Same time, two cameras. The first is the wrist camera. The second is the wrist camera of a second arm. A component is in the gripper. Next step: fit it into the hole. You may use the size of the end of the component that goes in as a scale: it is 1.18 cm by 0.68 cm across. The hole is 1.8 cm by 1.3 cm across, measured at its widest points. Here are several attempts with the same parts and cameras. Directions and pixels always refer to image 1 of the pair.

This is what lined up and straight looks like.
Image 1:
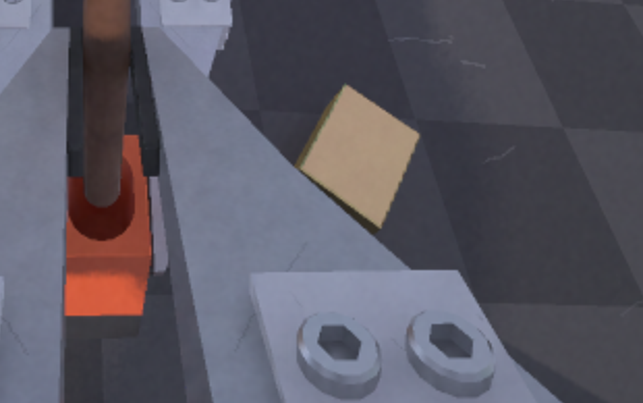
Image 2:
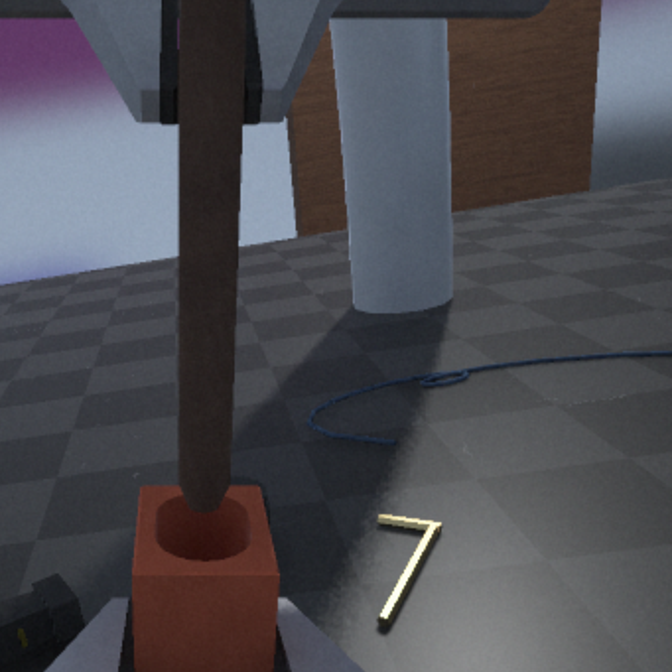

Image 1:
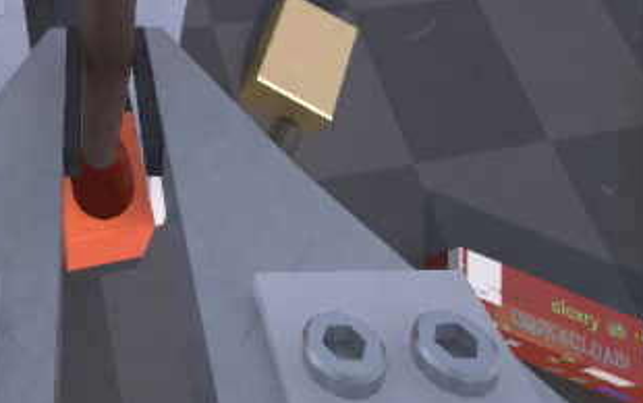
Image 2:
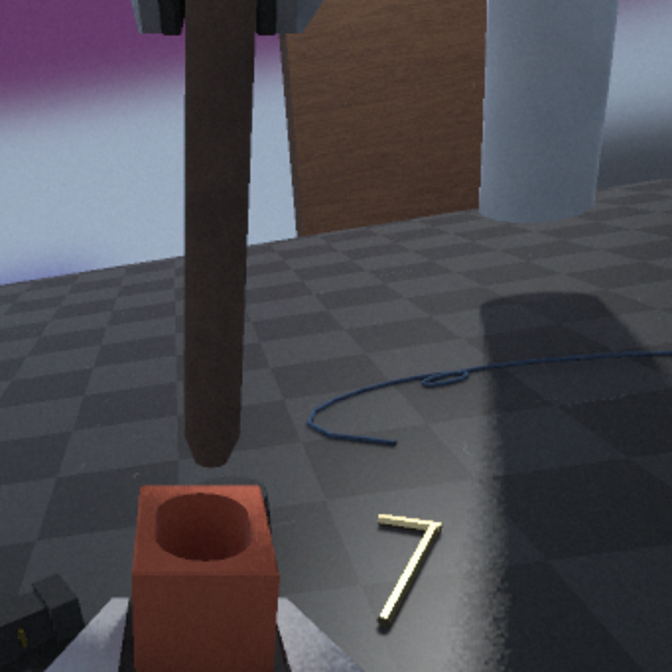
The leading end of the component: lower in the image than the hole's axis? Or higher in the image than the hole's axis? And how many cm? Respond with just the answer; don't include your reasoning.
higher, 0.27 cm
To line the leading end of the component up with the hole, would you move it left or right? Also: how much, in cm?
right, 0.12 cm
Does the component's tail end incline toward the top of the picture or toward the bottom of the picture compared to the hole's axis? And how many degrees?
0°
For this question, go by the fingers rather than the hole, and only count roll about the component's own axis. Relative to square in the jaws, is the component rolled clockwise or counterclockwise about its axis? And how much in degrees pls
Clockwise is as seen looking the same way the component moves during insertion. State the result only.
counterclockwise, 9°
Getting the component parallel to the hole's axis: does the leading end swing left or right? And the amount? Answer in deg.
0°

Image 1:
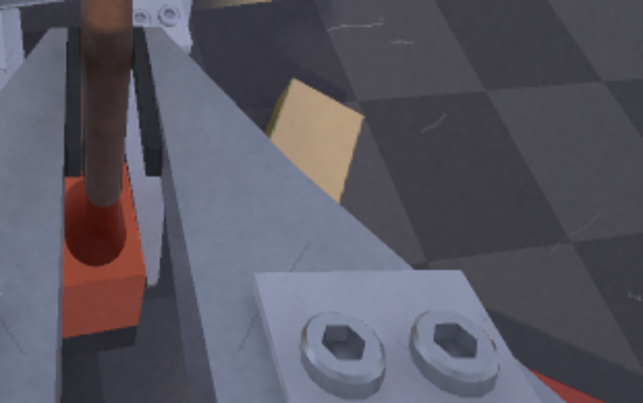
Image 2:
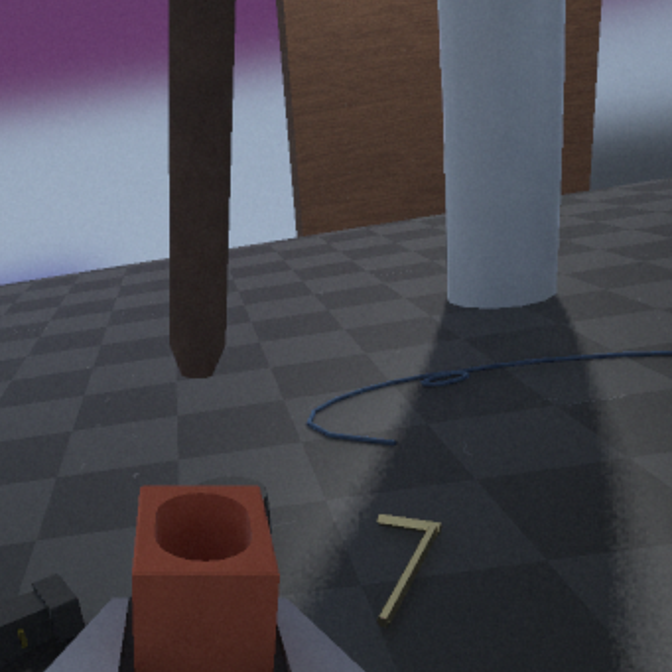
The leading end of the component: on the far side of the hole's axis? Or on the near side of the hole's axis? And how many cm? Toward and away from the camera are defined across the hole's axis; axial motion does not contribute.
near side, 0.12 cm
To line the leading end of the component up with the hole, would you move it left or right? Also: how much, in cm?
left, 0.13 cm
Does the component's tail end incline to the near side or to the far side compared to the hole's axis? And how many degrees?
0°
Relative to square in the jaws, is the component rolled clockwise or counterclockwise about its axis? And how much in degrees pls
counterclockwise, 8°
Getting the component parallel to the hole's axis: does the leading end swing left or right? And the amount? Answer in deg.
0°

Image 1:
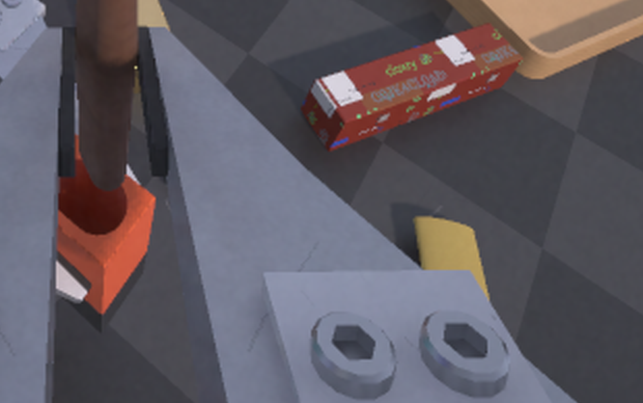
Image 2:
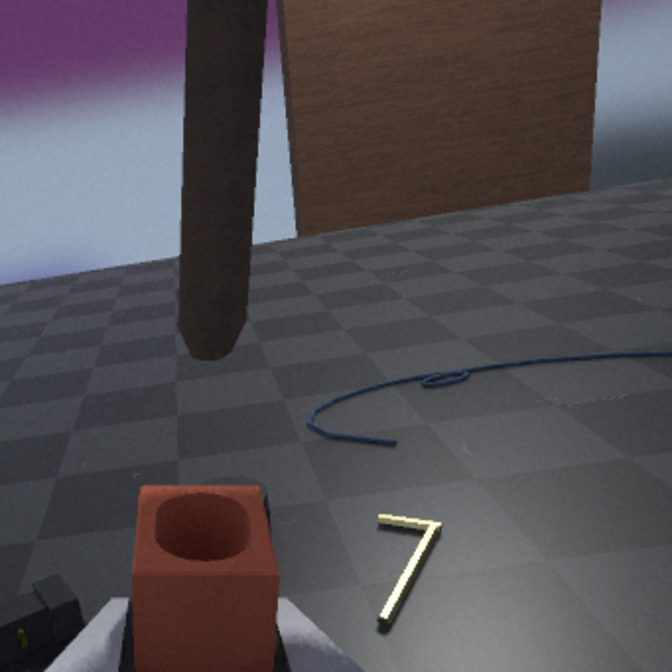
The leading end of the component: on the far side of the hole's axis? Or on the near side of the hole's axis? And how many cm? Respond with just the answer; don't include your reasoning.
near side, 0.32 cm
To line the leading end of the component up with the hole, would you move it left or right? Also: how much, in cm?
left, 0.26 cm
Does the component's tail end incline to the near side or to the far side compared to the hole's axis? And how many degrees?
near side, 2°
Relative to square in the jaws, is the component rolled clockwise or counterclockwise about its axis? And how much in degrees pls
counterclockwise, 25°
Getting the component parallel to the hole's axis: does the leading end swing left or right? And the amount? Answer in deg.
0°
